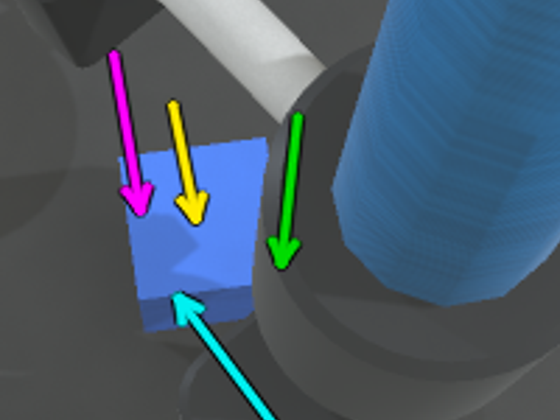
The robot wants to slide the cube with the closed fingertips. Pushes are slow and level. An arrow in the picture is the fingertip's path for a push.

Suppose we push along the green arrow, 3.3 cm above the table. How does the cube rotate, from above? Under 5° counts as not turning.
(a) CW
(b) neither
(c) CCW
a
